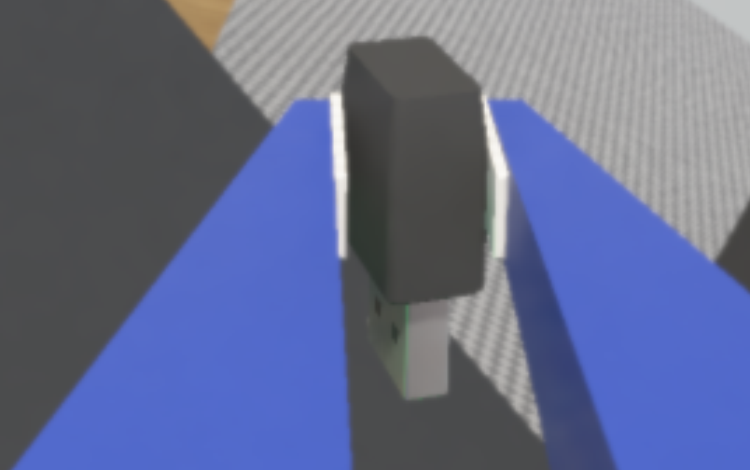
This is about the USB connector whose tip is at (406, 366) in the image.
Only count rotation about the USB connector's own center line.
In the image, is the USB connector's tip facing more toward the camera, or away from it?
away
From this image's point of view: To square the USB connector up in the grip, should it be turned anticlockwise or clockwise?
clockwise
